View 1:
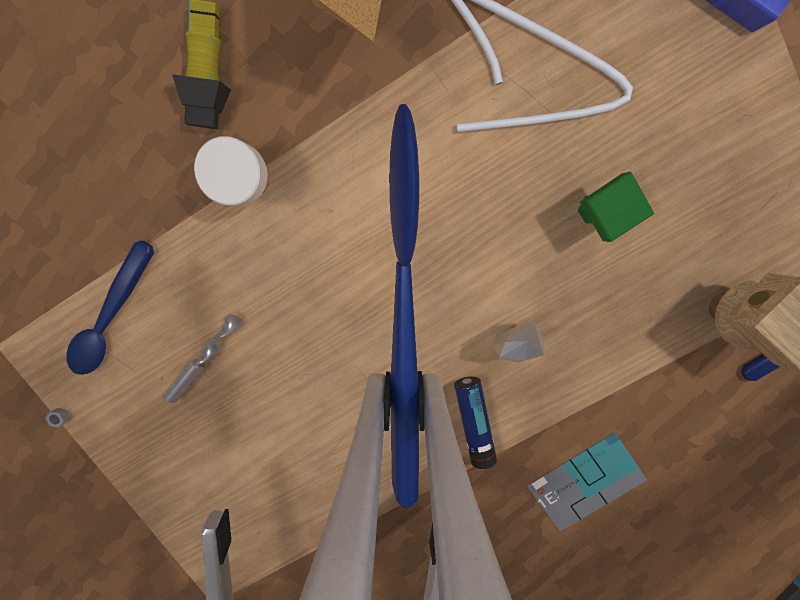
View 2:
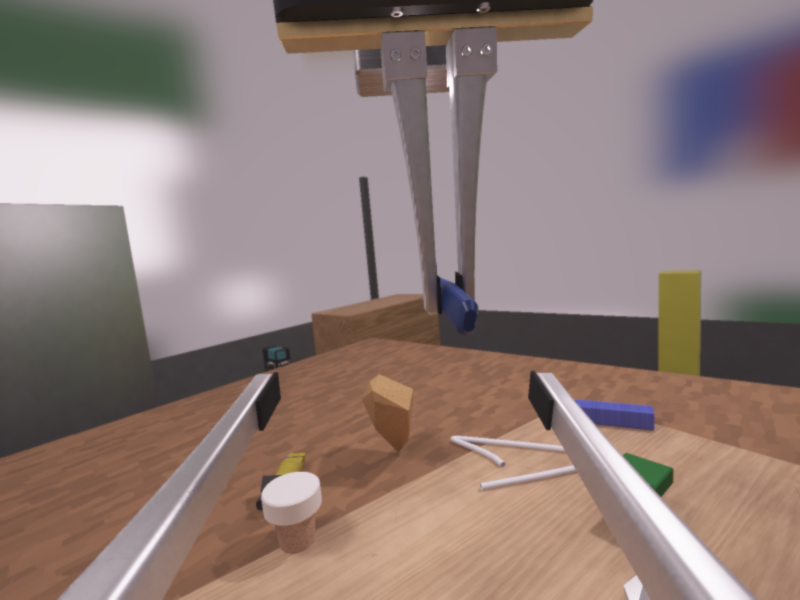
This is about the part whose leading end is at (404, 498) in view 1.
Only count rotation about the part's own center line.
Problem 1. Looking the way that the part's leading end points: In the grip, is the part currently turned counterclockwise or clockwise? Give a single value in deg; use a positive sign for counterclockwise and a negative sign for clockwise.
12
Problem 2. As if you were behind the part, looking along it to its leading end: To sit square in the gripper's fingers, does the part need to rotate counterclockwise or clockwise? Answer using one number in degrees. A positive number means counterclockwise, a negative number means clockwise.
-12
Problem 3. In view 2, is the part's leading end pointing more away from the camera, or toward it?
toward
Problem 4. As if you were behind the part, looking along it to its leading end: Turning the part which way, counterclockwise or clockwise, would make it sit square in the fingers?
clockwise
